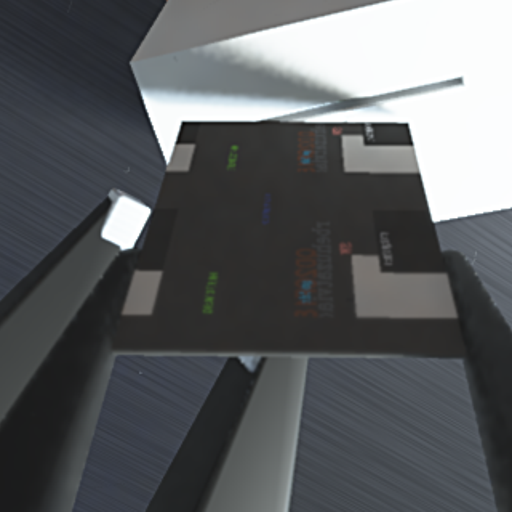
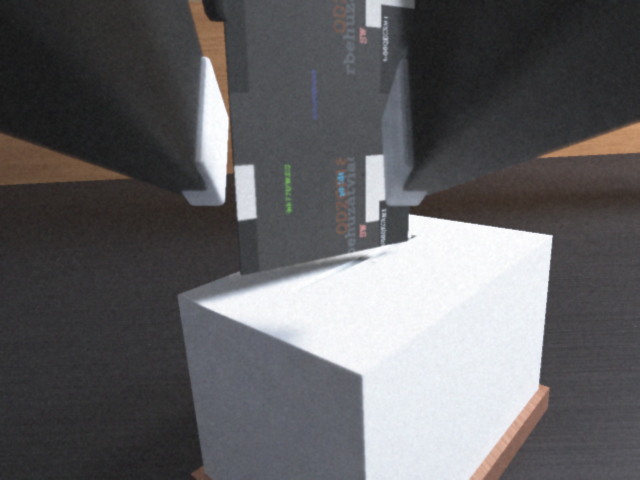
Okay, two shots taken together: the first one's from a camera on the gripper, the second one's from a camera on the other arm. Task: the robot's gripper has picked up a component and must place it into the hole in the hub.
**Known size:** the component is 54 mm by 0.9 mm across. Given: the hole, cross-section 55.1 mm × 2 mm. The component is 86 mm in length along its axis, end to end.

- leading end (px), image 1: [294, 122]
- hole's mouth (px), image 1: [346, 105]
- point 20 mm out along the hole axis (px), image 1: [345, 143]
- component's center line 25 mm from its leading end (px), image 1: [293, 170]
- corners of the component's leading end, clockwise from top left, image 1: [187, 119], [403, 121], [402, 124], [187, 123]
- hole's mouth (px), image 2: [362, 258]
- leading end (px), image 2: [333, 256]
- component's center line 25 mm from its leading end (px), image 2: [331, 163]
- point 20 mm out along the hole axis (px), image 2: [360, 191]
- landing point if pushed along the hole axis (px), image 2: [333, 271]
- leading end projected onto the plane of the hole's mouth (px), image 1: [296, 114]

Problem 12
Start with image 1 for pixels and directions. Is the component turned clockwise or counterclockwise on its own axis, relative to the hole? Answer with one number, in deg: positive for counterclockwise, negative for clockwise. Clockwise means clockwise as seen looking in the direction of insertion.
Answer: -15

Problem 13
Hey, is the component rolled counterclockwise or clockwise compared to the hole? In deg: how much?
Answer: clockwise, 15 deg

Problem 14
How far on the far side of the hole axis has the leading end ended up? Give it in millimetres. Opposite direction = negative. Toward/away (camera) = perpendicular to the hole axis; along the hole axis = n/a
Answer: 3.7

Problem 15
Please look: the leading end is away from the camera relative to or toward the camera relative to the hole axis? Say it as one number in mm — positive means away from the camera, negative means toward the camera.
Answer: 3.7

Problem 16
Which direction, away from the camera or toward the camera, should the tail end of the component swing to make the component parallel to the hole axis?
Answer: away

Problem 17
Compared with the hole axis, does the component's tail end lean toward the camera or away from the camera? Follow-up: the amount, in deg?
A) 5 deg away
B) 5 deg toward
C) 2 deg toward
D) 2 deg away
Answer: C

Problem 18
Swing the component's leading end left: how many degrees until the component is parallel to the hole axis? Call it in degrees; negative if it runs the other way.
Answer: -3

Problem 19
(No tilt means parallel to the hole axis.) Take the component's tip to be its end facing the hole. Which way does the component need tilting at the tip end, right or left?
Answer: Right

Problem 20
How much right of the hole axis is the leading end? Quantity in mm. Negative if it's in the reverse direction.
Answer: -11.9
